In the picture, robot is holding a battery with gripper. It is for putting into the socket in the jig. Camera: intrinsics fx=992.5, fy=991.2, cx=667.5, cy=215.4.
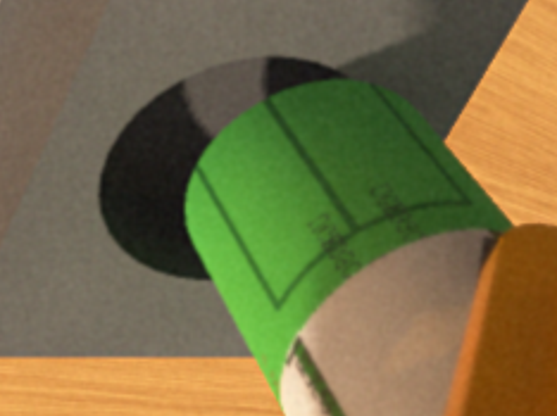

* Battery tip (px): [317, 186]
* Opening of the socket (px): [253, 175]
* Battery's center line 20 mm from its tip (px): [381, 280]
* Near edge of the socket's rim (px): [188, 76]
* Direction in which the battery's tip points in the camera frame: [-0.59, -0.58, 0.56]
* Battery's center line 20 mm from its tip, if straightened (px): [381, 285]
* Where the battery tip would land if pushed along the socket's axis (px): [314, 182]
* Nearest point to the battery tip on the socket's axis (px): [255, 179]

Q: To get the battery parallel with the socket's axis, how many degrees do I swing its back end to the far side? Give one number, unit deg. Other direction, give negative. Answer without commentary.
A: 2

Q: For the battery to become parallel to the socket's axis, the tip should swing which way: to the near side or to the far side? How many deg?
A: 2 degrees to the near side

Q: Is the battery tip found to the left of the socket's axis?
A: No

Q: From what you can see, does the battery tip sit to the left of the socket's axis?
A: No

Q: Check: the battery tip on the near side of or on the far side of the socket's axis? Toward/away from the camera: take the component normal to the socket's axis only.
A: Far side
